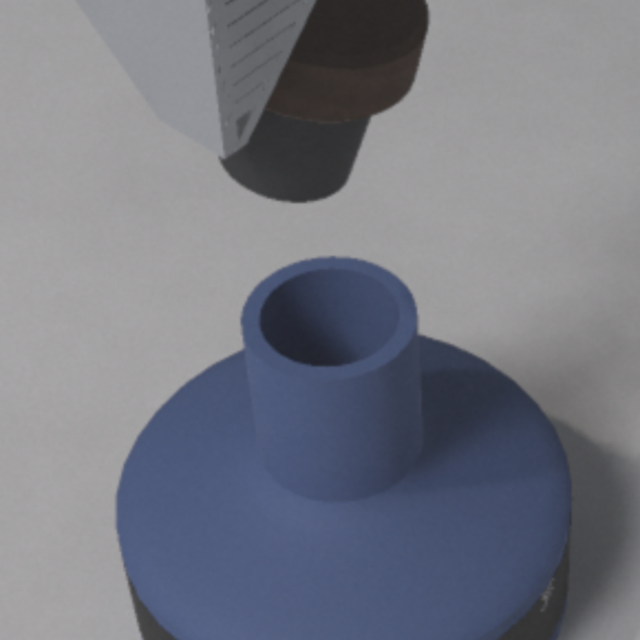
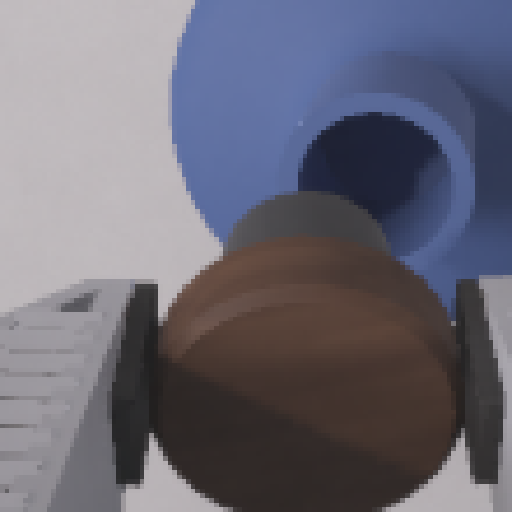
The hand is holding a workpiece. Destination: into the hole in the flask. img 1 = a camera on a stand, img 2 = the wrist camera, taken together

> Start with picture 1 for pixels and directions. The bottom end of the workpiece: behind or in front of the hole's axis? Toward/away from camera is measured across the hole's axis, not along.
in front
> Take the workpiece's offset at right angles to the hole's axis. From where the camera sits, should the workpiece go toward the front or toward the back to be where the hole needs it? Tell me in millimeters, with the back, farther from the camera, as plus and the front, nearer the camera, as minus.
+2.5 mm
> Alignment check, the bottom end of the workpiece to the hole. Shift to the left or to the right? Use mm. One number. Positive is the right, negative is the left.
3.5
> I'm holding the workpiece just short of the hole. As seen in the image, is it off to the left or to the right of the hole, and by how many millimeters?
To the left, 3.5 mm
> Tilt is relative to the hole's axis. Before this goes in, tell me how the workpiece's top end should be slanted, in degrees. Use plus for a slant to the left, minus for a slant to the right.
+14°
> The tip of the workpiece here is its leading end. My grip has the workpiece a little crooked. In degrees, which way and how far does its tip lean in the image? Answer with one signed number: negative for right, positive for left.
14°
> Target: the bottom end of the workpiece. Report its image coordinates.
(284, 157)
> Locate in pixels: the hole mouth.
(329, 316)
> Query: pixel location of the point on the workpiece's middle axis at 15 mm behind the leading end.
(305, 55)
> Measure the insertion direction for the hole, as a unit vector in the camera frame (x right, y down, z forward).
[-0.02, 0.66, 0.75]
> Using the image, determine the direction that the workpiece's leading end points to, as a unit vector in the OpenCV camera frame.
[-0.26, 0.65, 0.72]
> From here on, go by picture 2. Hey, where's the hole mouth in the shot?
(375, 188)
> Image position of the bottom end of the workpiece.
(306, 263)
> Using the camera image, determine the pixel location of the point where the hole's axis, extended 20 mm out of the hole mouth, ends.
(359, 245)
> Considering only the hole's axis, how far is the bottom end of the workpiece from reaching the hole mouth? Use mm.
29.2 mm
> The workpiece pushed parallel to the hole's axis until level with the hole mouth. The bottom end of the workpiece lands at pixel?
(339, 176)
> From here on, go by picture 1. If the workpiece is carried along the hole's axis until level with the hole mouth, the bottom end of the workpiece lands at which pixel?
(303, 332)
